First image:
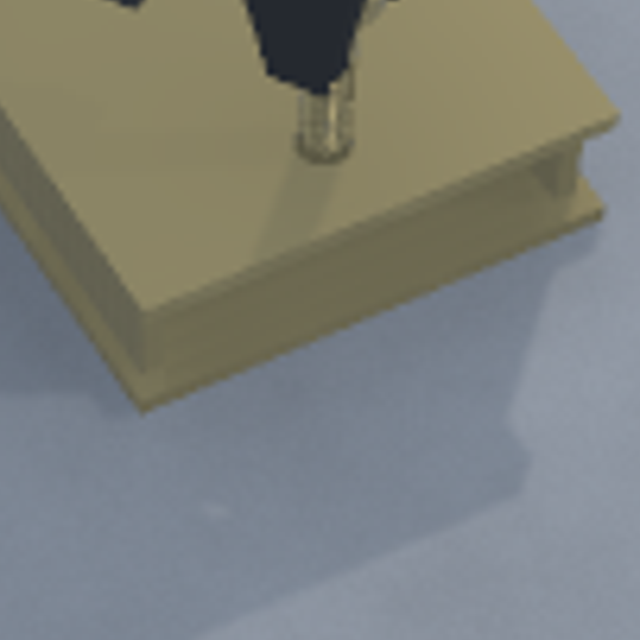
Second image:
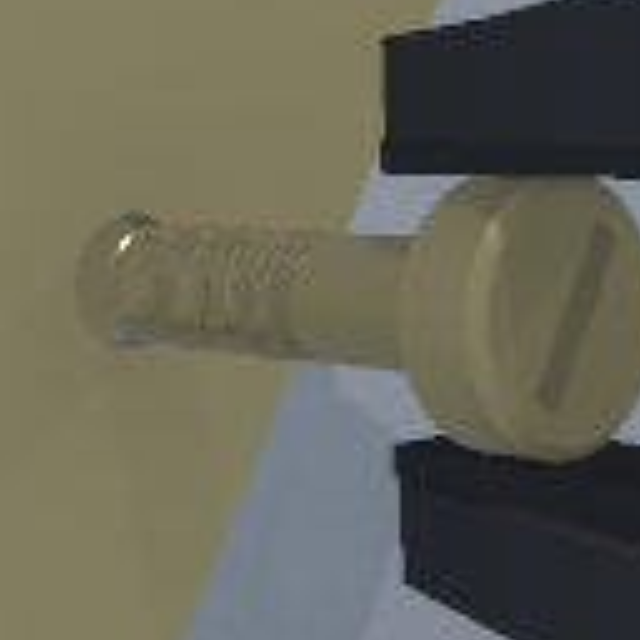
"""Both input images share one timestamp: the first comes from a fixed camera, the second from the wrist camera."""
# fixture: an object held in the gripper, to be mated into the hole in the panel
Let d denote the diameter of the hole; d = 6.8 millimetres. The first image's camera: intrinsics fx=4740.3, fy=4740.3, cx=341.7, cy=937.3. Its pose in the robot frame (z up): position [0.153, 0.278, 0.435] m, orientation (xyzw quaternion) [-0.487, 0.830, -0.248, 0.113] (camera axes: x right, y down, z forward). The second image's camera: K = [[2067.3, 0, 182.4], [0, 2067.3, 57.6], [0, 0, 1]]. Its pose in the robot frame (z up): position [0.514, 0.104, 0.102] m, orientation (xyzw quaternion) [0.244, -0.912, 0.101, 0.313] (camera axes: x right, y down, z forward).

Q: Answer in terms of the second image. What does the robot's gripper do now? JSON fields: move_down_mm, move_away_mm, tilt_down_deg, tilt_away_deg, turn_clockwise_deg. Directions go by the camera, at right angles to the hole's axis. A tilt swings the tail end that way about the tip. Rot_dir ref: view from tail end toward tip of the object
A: {"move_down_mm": -0.1, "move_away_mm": -0.1, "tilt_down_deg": 0, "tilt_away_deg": 0, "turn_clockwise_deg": 0}
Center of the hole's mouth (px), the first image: (323, 143)
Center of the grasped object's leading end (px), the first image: (324, 135)
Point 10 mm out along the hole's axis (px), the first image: (328, 84)
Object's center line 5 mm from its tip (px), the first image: (326, 106)
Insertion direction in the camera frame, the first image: [-0.05, 0.52, 0.85]
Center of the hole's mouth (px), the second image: (130, 280)
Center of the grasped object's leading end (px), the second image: (149, 283)
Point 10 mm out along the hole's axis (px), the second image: (259, 292)
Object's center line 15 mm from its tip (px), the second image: (356, 299)
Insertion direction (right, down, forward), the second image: [-0.62, 0.03, 0.78]
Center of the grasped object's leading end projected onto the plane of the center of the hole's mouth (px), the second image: (131, 282)
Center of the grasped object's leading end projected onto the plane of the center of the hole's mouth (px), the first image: (324, 144)

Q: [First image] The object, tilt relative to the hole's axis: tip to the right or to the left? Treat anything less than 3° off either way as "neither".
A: neither
